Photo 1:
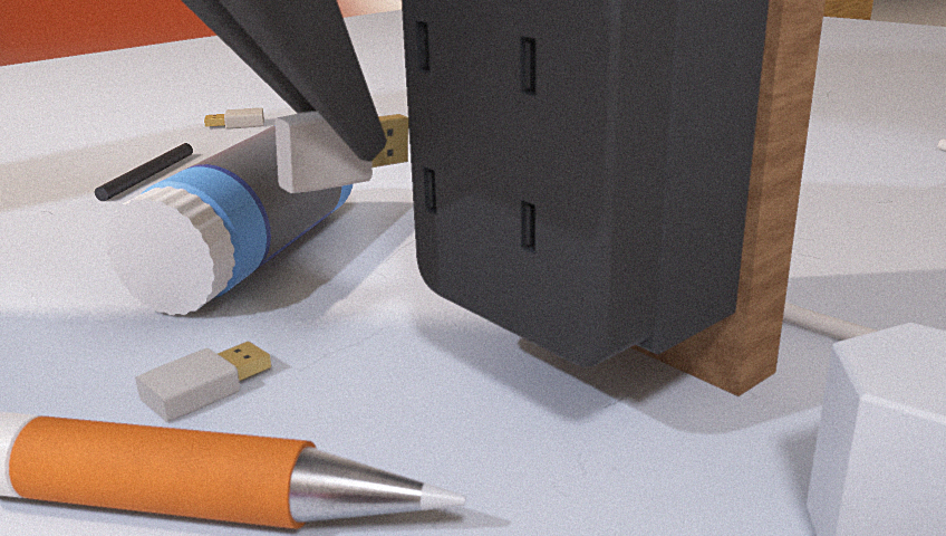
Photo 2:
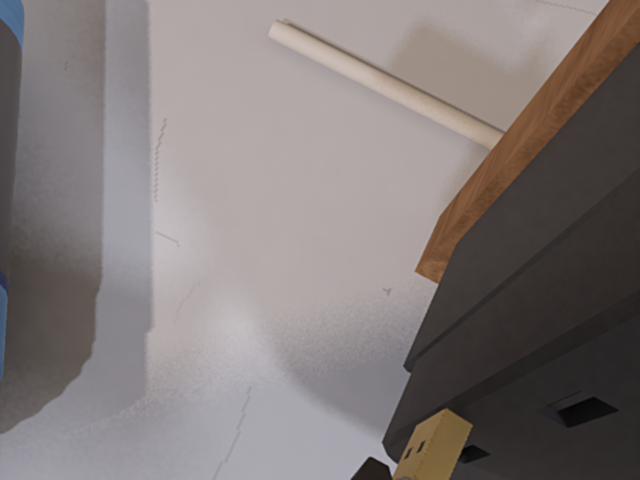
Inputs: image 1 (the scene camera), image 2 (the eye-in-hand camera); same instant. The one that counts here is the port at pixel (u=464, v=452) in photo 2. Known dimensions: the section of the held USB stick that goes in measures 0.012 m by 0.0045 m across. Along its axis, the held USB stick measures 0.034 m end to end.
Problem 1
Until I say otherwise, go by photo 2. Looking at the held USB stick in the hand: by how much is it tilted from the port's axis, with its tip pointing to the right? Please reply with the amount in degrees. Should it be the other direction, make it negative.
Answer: 3
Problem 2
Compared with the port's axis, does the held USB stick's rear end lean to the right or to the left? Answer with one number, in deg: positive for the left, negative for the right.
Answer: 3
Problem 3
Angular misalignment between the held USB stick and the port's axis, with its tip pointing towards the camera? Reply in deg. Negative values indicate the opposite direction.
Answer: -4
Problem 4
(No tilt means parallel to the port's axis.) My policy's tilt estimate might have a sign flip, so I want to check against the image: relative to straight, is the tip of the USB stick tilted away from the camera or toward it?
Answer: The tip is tilted away from the camera.
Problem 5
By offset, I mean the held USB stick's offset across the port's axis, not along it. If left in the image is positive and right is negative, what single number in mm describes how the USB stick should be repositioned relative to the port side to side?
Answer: -4 mm
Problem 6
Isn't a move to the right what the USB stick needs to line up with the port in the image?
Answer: Yes
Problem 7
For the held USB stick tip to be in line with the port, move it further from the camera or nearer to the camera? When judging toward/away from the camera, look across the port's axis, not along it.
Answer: further
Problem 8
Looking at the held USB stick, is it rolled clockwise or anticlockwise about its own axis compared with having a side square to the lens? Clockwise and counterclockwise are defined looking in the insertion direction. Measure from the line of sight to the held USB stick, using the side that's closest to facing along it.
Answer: clockwise
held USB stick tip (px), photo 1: (404, 137)
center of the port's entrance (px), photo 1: (430, 191)
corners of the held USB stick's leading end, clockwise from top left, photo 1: (399, 113), (409, 116), (408, 162), (399, 158)
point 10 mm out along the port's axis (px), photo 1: (399, 200)
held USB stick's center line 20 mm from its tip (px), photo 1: (336, 147)
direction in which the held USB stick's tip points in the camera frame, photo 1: [0.80, -0.21, 0.56]
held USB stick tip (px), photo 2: (443, 424)
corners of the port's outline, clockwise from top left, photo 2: (438, 451), (464, 440), (492, 454), (464, 464)
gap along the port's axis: 1 mm
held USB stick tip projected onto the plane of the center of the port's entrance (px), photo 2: (447, 415)
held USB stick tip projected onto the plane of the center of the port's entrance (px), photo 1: (408, 136)
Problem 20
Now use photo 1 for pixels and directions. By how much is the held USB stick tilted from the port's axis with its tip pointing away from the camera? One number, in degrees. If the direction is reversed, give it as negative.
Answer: -2
